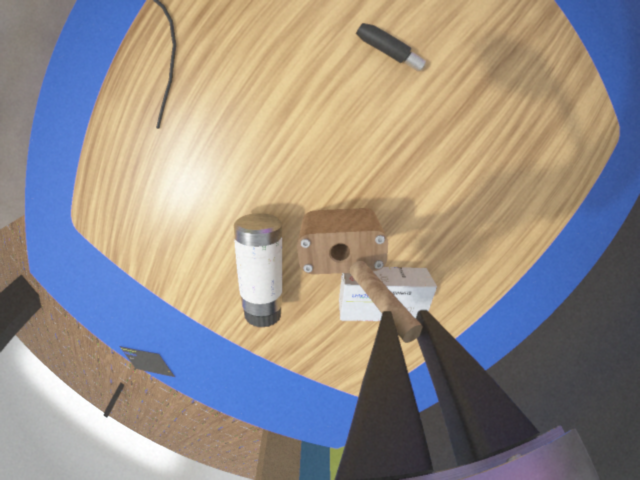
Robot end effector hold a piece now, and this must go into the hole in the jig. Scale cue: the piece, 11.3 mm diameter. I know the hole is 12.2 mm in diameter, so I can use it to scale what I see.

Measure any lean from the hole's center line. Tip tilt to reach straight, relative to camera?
4.4° away from the camera.
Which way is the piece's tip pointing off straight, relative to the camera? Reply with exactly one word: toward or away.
toward
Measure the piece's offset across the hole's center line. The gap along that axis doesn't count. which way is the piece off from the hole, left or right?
right
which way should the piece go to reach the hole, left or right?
left
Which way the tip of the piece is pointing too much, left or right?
It points too much to the left.
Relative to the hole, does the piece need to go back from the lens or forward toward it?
Forward toward the lens, 11.0 mm.
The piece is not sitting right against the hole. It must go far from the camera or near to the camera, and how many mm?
Near to the camera, by 11.0 mm.
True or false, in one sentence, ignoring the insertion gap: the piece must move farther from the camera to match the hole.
False, it must not move farther from the camera.
